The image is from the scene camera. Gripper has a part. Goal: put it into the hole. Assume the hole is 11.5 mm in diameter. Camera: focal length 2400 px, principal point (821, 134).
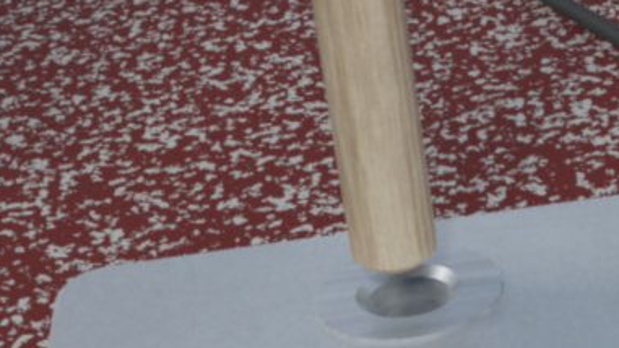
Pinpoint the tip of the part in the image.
(395, 257)

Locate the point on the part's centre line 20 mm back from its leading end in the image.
(375, 123)

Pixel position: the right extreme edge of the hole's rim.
(451, 283)

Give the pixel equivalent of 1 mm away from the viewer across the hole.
3.7

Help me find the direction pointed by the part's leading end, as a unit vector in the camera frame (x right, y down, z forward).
[0.04, 0.88, 0.48]

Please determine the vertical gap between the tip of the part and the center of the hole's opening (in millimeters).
5.8 mm

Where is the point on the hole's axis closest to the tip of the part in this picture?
(402, 252)

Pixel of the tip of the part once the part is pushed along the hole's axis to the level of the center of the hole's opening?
(401, 295)

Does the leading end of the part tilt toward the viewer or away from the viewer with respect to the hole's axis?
Away

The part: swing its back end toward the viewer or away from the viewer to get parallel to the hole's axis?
Away

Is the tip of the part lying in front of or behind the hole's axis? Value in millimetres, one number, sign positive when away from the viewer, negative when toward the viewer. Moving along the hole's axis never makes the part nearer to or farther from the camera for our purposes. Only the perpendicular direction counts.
-1.1

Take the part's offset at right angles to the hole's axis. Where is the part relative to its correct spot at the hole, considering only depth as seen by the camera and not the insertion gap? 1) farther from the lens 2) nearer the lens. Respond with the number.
2

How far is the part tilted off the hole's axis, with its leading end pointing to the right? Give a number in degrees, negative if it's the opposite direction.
0
